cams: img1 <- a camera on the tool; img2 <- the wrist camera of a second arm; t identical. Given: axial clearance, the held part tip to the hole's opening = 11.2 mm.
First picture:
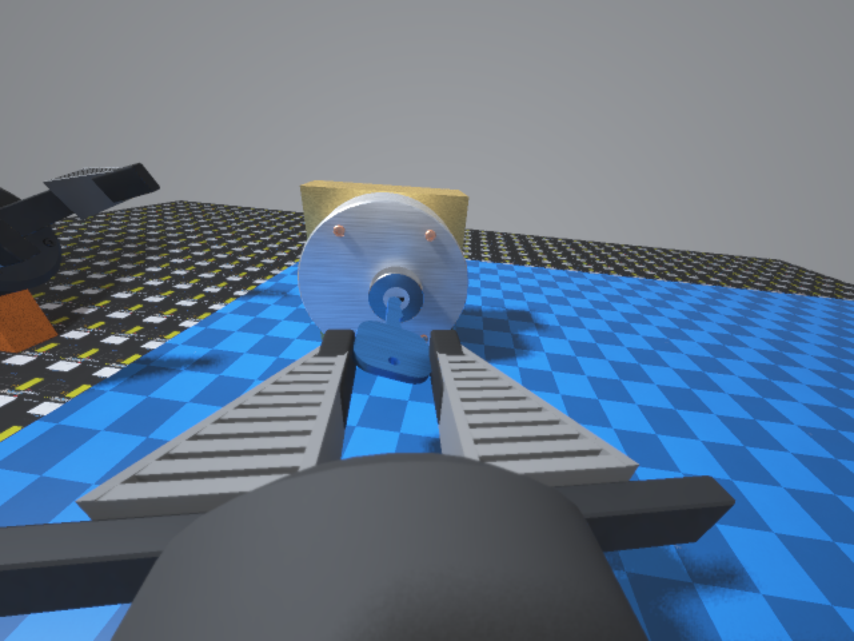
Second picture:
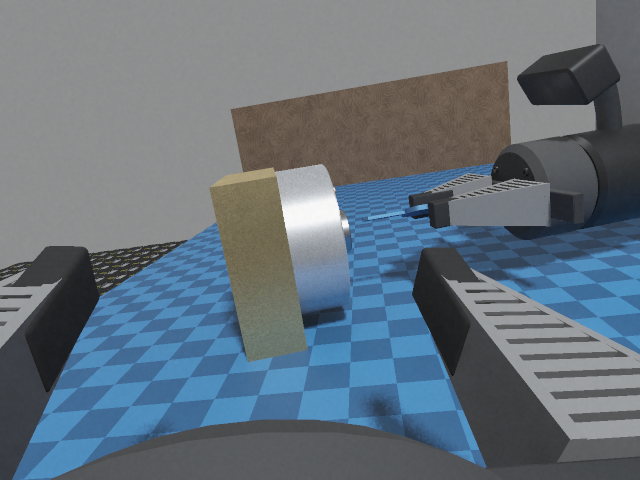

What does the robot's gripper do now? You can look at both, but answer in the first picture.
Turn the held part 19° anticlockwise, as seen from its rear end. Move the held part 5.4 mm away from the viewer. Then slide it straight in.
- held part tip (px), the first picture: [395, 299]
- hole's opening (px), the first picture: [396, 299]
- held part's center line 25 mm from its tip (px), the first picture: [394, 326]
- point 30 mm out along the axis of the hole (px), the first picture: [396, 329]
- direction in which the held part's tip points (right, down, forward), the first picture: [-0.09, -0.51, 0.85]
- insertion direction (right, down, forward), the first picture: [-0.10, -0.51, 0.85]
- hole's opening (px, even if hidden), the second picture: [346, 231]
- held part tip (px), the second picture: [362, 220]
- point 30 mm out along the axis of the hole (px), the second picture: [391, 223]
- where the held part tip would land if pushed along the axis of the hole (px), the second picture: [345, 223]
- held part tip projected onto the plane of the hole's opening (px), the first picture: [395, 289]
